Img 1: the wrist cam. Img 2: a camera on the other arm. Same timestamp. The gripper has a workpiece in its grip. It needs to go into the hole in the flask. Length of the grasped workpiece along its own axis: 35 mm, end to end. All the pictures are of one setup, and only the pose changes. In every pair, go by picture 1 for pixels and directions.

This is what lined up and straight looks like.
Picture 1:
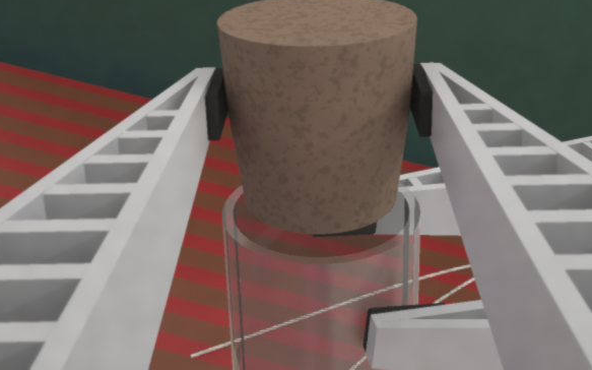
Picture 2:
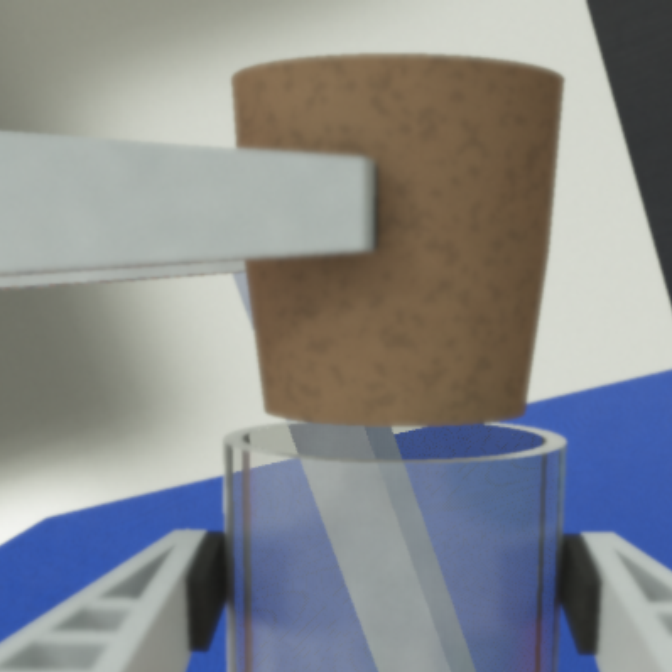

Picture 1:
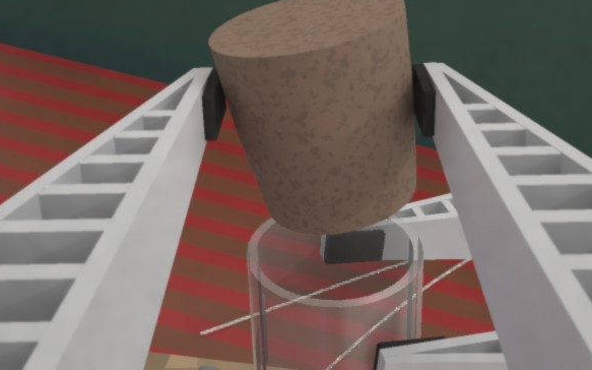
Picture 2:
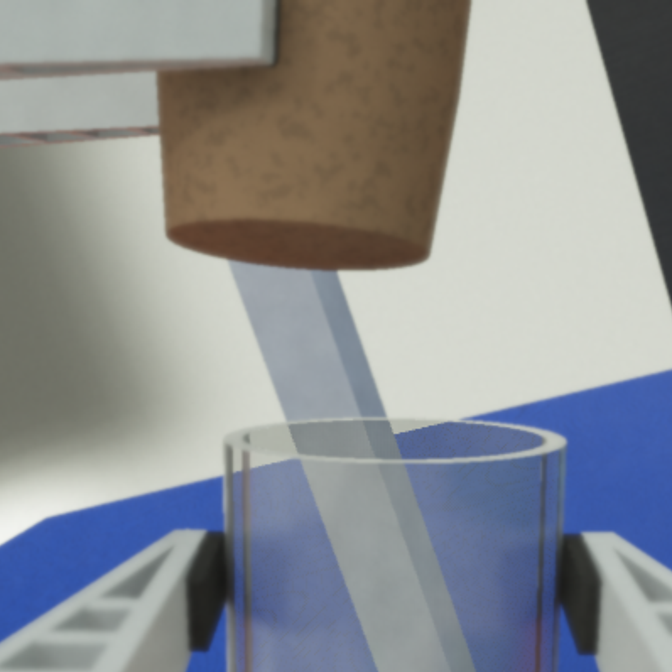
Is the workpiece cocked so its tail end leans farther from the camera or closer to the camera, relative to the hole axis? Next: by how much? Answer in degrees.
1° farther
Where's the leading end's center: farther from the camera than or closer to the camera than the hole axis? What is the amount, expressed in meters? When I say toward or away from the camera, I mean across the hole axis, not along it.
0.0107 m closer
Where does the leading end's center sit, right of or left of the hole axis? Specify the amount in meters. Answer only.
0.0015 m right

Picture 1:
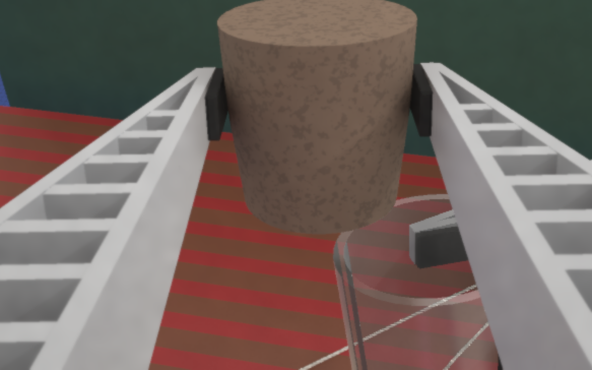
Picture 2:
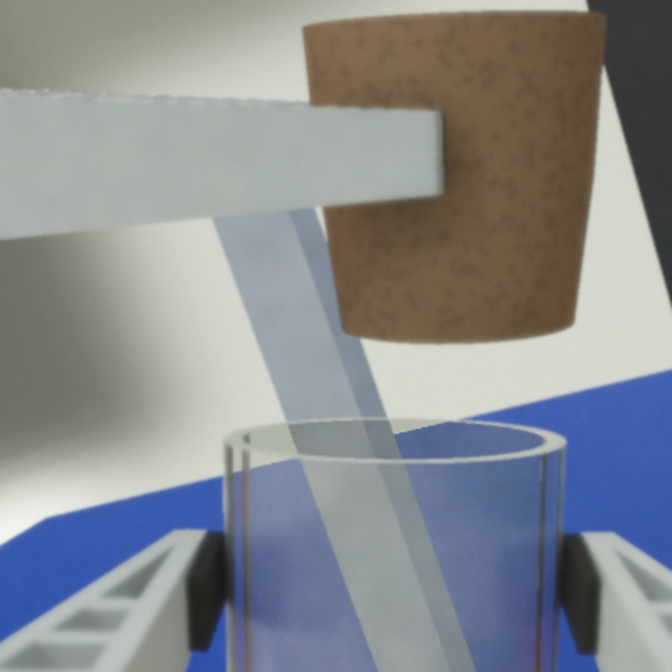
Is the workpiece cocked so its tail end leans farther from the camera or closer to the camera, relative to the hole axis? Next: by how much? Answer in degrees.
0°
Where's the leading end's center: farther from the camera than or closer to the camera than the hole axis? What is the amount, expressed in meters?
0.0031 m farther
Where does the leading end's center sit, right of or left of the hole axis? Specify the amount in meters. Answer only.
0.0196 m left

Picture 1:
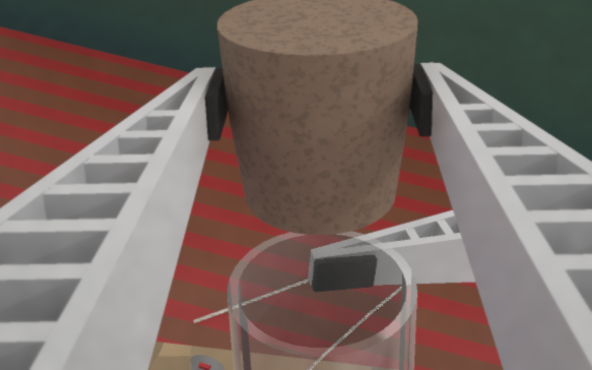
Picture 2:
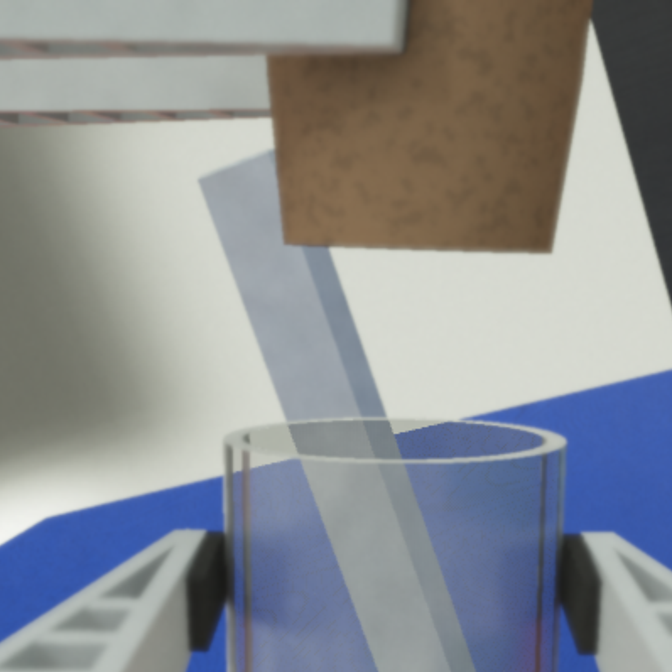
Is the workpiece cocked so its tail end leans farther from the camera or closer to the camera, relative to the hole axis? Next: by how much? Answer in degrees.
2° farther
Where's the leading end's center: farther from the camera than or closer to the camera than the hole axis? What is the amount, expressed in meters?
0.0024 m farther
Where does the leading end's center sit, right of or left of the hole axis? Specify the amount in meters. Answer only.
0.0001 m right
